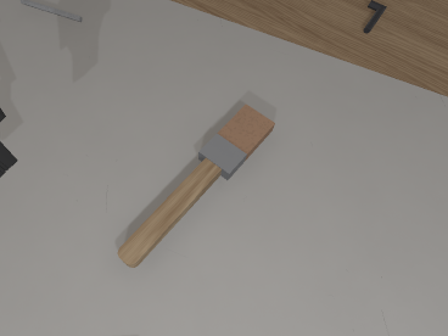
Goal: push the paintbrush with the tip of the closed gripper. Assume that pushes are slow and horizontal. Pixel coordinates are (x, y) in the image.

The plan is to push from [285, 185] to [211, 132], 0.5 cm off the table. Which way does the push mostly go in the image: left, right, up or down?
left

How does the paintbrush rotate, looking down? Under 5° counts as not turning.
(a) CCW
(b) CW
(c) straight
a
